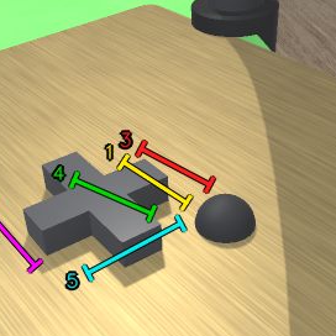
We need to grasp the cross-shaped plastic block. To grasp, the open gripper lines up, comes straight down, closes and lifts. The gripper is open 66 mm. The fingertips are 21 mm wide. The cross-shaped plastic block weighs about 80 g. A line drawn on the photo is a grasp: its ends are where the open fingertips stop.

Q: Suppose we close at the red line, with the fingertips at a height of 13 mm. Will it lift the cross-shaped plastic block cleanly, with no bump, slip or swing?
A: No
